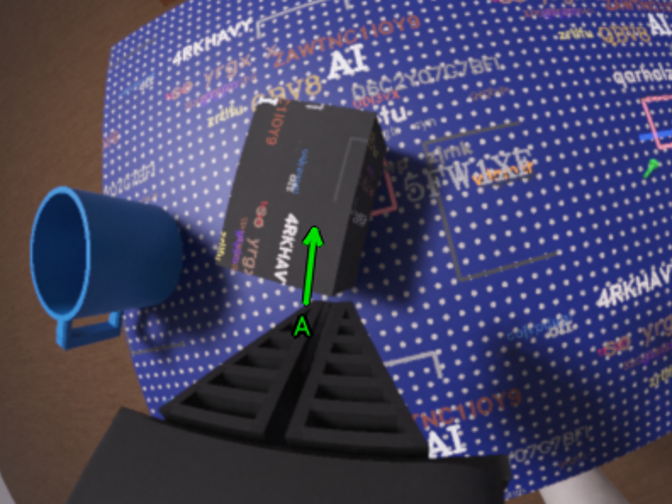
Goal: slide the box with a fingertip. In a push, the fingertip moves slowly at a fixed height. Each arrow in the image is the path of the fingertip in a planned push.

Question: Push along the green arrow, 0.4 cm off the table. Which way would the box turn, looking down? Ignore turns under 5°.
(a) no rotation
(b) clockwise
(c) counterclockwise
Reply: a
